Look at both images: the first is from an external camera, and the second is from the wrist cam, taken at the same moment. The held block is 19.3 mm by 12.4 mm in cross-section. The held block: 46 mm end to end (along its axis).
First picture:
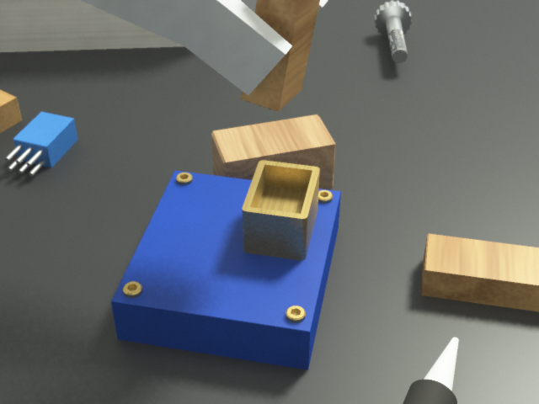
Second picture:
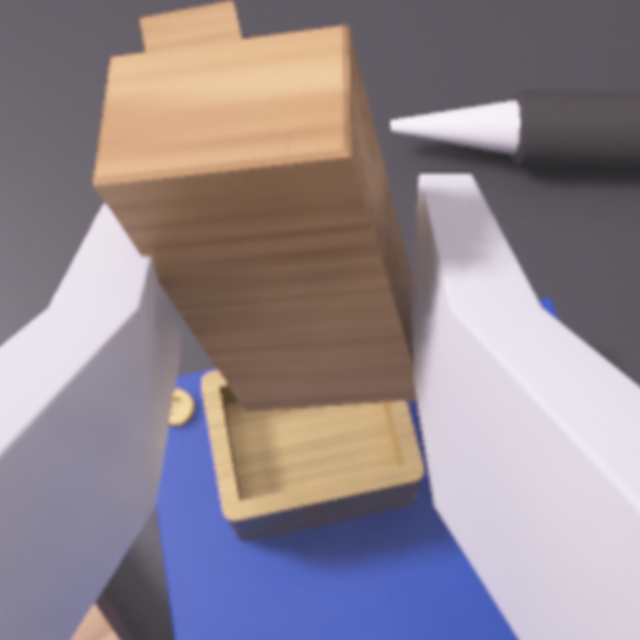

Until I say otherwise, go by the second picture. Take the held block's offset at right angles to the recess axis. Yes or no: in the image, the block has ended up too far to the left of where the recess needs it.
No

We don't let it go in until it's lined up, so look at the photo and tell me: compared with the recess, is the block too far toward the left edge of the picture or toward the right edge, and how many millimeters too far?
Toward the right edge, 4 mm

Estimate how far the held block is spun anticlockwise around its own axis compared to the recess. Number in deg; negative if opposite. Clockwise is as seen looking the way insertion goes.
-12

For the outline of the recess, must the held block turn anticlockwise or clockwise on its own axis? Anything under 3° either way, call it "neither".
anticlockwise

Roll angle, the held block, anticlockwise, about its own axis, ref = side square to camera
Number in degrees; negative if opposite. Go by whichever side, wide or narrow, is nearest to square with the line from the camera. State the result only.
-21

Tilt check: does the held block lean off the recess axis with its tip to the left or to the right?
right

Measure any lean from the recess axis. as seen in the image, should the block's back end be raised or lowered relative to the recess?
it should be lowered.

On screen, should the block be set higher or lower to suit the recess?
higher

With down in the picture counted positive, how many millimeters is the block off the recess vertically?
2 mm
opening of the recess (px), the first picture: (282, 188)
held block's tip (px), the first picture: (271, 95)
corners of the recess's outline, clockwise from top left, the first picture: (264, 164), (312, 170), (300, 213), (249, 207)
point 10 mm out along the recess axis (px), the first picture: (282, 164)
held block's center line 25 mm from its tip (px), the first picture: (286, 17)
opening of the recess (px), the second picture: (309, 424)
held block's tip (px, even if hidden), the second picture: (333, 354)
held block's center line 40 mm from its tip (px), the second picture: (242, 146)
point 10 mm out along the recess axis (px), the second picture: (307, 405)
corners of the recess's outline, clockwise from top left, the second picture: (218, 386), (376, 352), (405, 464), (238, 501)
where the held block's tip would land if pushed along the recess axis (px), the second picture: (335, 441)
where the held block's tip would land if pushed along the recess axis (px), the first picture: (271, 192)
